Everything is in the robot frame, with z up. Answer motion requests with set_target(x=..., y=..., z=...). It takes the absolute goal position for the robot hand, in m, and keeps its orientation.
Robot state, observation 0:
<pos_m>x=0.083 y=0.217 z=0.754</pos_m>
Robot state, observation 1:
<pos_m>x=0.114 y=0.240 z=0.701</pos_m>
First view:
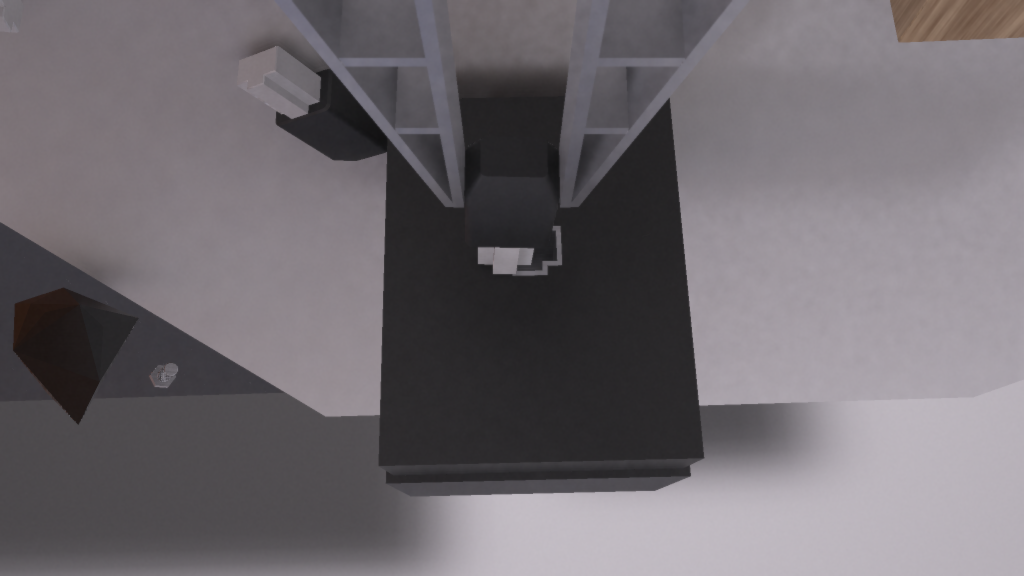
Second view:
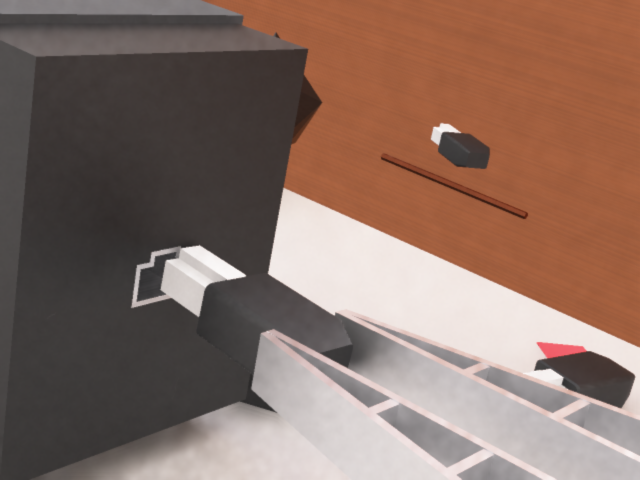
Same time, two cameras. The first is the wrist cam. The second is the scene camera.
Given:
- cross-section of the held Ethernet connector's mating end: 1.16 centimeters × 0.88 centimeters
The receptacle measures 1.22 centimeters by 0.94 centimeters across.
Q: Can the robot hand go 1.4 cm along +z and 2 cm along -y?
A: set_target(x=0.114, y=0.220, z=0.715)
